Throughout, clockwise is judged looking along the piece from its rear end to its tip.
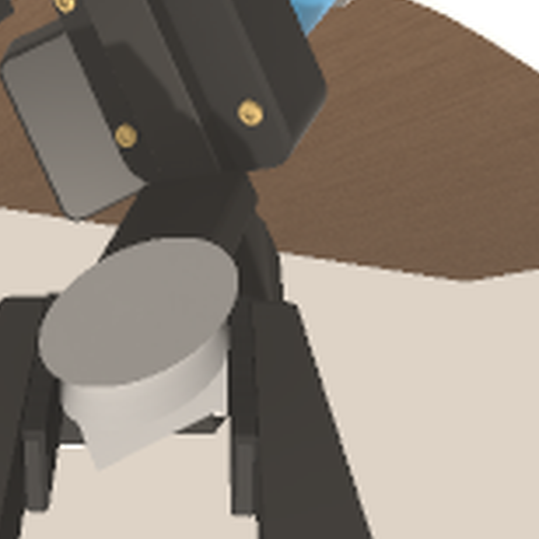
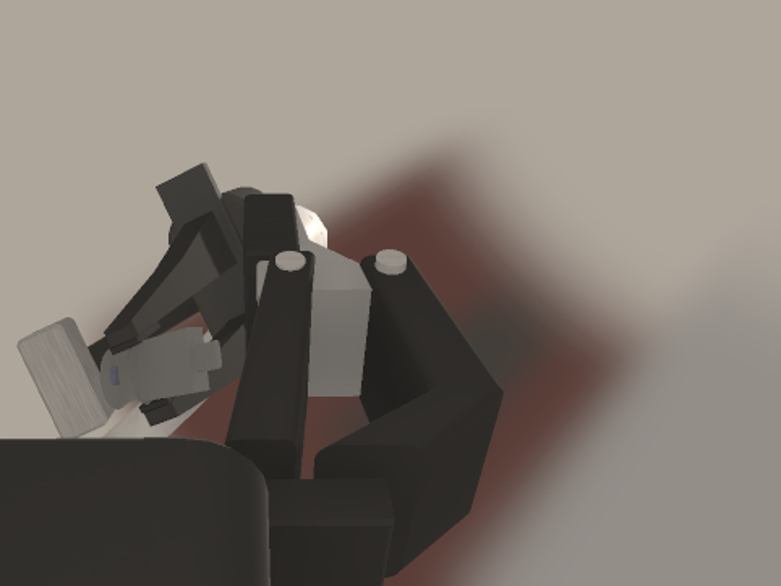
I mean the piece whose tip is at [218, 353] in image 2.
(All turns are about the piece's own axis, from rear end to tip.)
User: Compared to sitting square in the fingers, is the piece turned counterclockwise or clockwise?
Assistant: Counterclockwise
